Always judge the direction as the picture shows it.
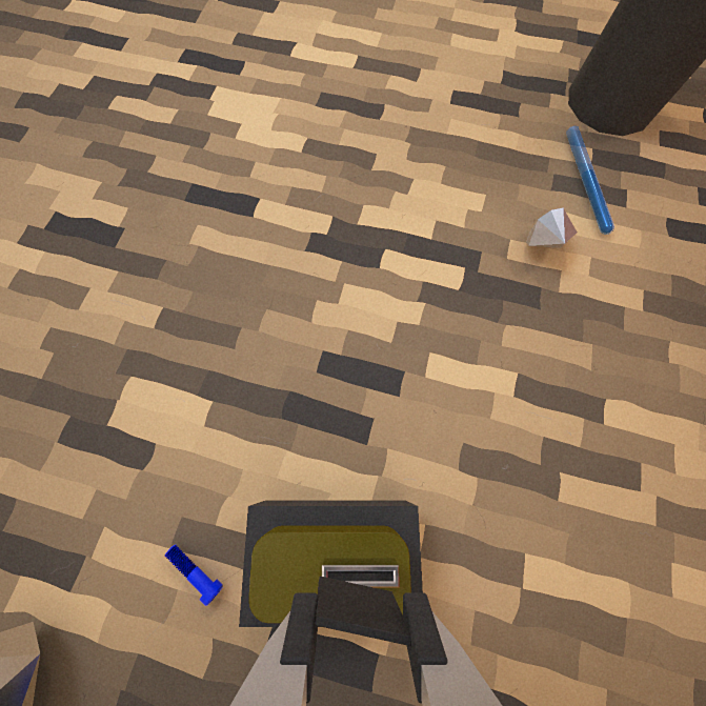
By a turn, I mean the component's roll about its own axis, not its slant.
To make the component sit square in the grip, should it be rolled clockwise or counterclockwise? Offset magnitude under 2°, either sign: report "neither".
Counterclockwise
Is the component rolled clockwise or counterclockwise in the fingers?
Clockwise
